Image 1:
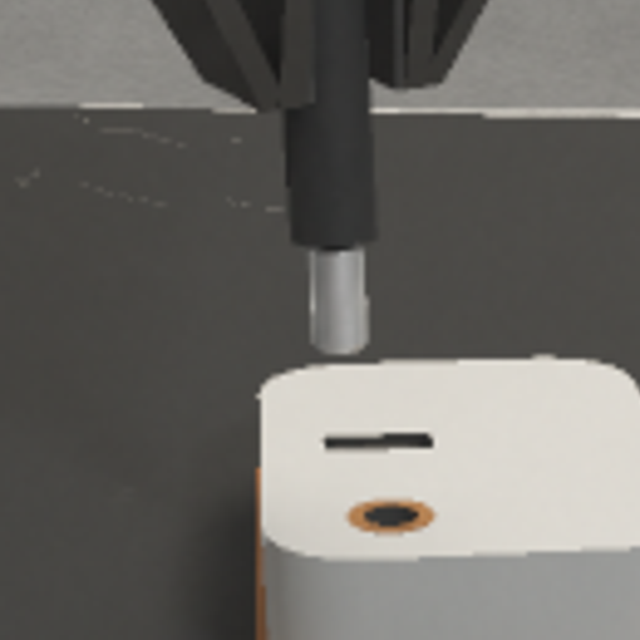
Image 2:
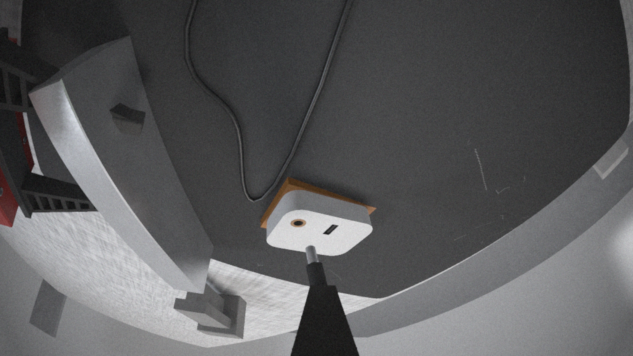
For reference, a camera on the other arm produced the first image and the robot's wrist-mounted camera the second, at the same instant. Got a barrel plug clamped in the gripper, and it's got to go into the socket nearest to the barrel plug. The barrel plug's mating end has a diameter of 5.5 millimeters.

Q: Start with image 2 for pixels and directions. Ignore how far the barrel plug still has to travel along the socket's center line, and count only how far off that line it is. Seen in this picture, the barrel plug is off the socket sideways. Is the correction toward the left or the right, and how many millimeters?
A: Toward the left, 5.4 mm

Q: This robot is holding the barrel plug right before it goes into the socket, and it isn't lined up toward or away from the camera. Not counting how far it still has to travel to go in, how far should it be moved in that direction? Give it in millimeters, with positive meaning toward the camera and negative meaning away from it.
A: -2.0 mm

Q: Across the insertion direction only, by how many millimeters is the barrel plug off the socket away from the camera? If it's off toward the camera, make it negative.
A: -2.0 mm

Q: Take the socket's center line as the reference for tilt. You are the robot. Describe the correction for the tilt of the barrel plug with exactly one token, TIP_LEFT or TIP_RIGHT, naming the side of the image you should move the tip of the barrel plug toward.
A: TIP_RIGHT

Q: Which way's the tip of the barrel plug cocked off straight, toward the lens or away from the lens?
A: Toward

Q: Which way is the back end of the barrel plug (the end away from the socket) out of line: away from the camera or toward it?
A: Away from the camera

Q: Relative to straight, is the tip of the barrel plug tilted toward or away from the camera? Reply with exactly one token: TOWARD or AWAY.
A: TOWARD
